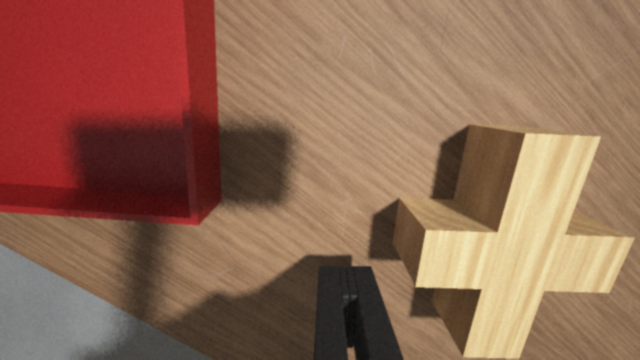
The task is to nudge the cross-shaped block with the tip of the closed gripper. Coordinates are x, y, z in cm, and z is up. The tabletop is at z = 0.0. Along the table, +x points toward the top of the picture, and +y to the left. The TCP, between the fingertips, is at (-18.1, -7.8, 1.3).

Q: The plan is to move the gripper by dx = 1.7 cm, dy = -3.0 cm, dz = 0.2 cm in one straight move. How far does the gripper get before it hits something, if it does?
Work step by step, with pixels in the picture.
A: Path of the gripper's tip: (344, 291) to (428, 254)
Height above the table: 1.3 cm to 1.5 cm
After 1.3 cm, a finger hits the cross-shaped block at (416, 286).
Answer: About 1.3 cm

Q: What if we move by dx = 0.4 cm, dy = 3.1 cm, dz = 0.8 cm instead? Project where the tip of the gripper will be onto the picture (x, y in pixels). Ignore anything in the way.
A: (258, 298)

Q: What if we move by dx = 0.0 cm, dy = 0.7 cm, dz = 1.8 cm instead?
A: (328, 331)

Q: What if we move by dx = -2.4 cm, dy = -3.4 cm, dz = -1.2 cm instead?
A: (414, 314)

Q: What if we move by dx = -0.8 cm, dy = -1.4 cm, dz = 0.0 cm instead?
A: (378, 307)
